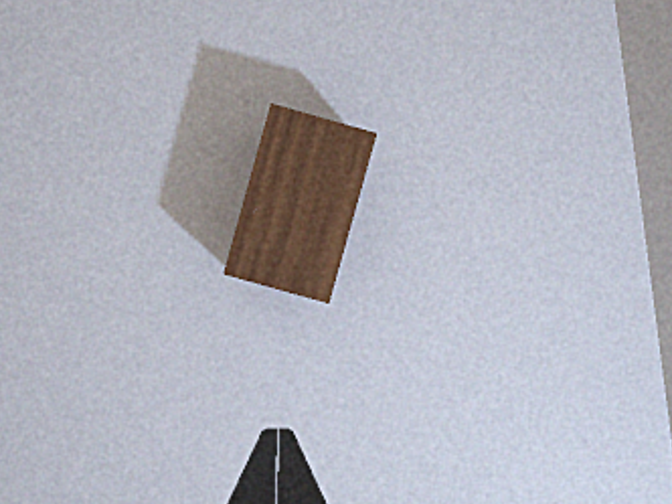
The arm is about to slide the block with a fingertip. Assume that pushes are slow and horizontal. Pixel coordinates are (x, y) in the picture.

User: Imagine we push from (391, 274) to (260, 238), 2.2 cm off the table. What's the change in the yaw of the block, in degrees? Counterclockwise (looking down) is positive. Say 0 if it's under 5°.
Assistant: -42
